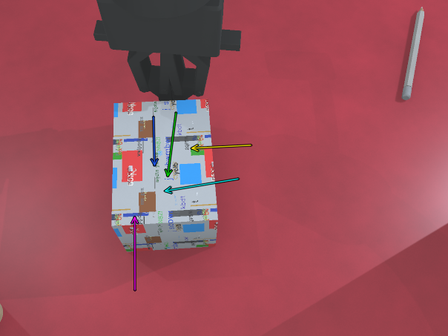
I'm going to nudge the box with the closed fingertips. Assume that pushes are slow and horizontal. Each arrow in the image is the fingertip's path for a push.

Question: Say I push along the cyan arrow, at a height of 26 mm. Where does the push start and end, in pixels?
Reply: From (238, 178) to (165, 190)

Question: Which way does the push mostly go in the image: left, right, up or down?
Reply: left

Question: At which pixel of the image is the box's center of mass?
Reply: (166, 177)

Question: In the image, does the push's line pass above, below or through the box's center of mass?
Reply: Below it

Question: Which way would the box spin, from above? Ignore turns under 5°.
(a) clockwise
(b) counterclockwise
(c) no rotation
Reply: a
